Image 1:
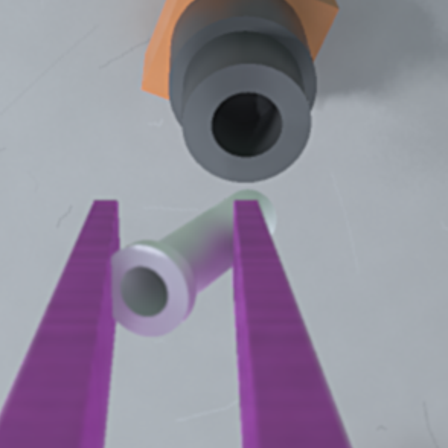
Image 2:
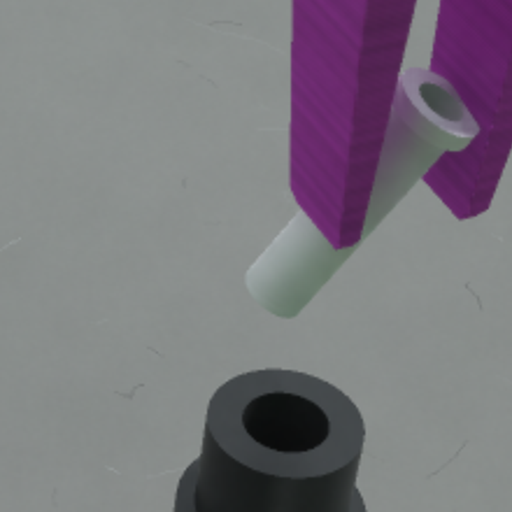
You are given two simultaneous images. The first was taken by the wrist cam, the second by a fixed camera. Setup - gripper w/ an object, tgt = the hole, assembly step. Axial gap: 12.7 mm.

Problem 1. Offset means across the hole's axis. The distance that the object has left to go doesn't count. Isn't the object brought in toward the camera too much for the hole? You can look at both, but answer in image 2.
No
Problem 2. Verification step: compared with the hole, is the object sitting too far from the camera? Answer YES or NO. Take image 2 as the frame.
YES
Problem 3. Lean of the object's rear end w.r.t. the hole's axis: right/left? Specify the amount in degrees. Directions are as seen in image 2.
27° right
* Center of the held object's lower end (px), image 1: (249, 217)
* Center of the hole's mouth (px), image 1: (246, 125)
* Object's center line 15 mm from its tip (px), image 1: (201, 251)
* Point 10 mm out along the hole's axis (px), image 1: (250, 159)
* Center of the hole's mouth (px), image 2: (285, 422)
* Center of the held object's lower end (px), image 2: (272, 292)
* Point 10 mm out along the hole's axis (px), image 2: (298, 351)
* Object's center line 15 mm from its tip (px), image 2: (356, 197)
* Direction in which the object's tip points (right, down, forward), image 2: [-0.49, 0.66, 0.57]
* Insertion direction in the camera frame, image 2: [-0.05, 0.79, 0.61]
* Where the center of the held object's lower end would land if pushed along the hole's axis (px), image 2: (257, 383)
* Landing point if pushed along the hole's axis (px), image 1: (244, 170)
